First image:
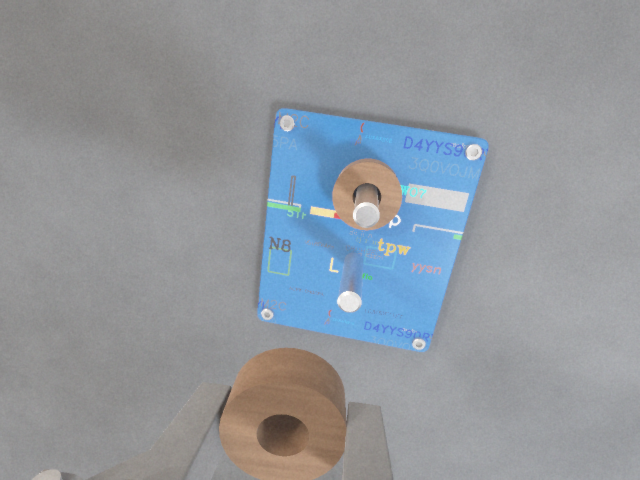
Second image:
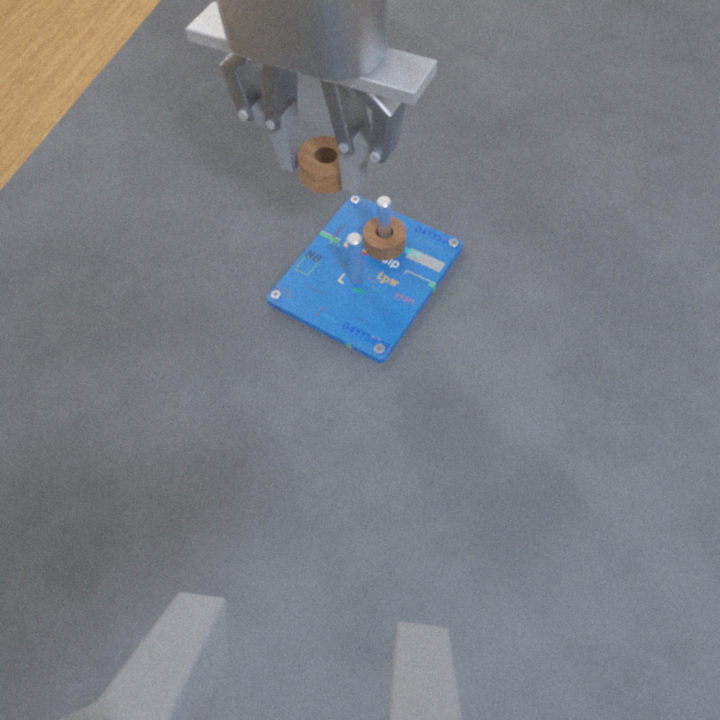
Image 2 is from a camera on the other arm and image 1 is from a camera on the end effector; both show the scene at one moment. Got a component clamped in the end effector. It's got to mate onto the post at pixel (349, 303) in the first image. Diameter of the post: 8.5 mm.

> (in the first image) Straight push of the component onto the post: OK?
Not yet. Tilt the component's rear end 5 deg left and 3 deg away from the camera, pivoting on its leading end. Shift the component 11.9 mm right and 3.4 mm towards the camera. Then guide it straight on.
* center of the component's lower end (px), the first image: (289, 395)
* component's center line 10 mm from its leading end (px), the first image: (284, 427)
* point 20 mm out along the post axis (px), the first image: (345, 336)
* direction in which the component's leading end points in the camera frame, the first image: [0.03, -0.30, 0.95]
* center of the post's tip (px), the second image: (354, 237)
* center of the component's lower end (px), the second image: (325, 174)
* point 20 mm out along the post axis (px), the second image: (351, 212)
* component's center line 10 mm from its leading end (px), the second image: (325, 158)
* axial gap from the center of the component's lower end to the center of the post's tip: 43.8 mm
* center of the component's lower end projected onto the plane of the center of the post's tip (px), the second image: (333, 233)
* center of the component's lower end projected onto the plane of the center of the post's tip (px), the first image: (314, 304)
